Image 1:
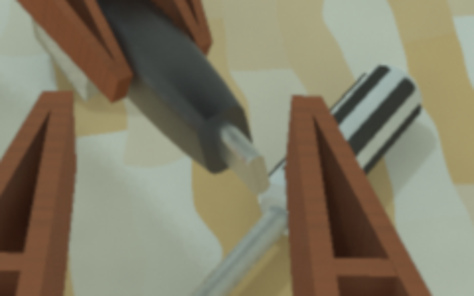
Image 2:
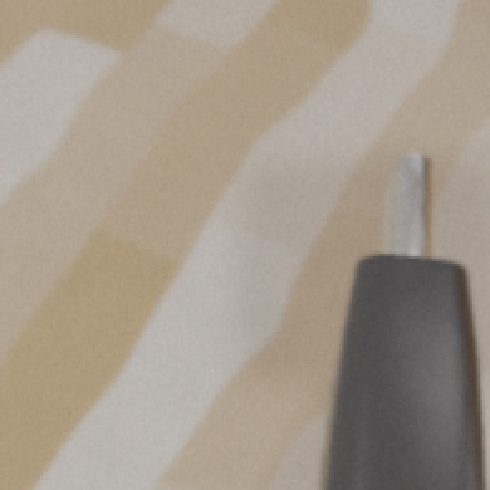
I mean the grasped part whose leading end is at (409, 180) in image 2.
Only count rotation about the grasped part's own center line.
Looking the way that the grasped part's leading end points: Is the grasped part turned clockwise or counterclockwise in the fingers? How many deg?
7° clockwise
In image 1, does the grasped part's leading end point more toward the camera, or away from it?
Toward
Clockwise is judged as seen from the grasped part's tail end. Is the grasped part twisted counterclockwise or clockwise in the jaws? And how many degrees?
7° clockwise
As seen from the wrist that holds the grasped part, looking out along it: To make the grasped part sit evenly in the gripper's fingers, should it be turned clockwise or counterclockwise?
Counterclockwise
